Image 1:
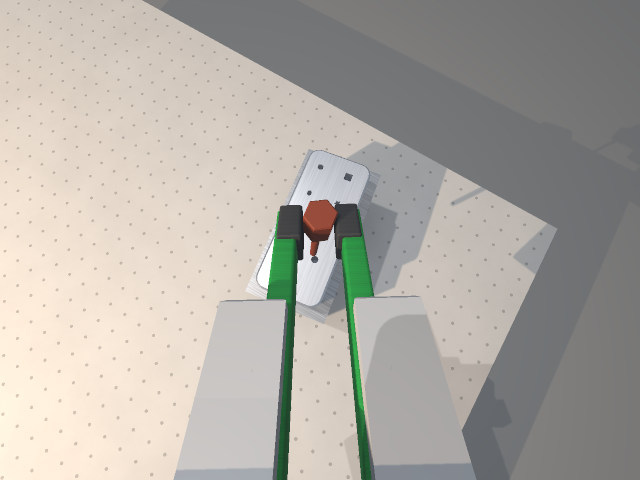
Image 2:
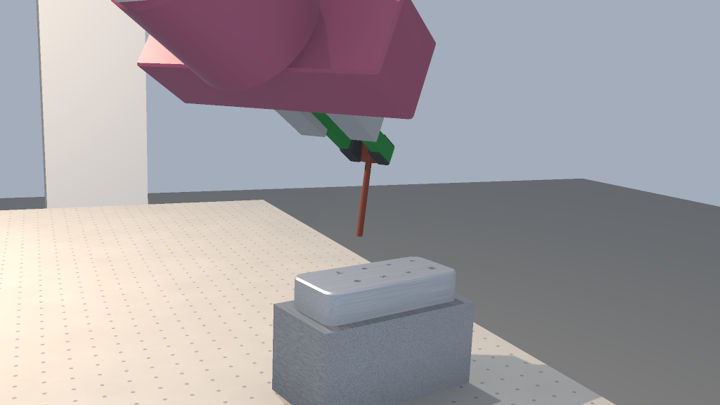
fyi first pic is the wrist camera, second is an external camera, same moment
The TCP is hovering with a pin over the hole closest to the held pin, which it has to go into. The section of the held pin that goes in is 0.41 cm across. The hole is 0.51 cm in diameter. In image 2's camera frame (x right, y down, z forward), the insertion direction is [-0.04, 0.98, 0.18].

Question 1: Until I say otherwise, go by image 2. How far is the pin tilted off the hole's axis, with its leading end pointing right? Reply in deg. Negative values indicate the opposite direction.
-4.7
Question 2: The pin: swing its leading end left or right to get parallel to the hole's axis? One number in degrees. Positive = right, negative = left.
4.7
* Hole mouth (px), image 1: [314, 259]
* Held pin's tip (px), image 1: [313, 252]
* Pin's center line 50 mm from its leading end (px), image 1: [317, 229]
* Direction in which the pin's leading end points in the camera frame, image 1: [-0.06, 0.24, 0.97]
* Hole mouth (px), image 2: [357, 281]
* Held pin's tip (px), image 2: [359, 235]
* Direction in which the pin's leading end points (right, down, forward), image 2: [-0.12, 0.98, 0.18]
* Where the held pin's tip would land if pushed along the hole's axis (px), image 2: [357, 281]
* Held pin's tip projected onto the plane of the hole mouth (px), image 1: [314, 259]
